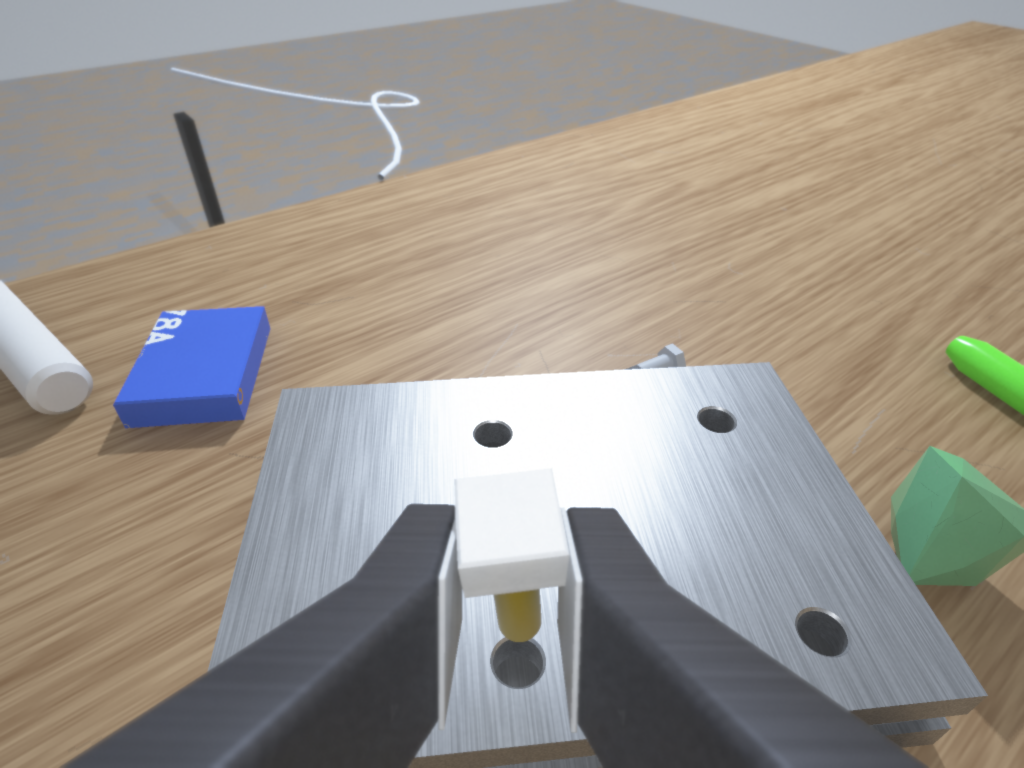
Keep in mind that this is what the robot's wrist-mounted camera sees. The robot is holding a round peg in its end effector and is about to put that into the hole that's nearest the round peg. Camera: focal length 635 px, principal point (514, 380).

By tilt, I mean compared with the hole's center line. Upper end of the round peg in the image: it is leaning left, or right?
left
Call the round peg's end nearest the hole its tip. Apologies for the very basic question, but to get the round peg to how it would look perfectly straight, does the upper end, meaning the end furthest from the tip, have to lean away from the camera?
Yes
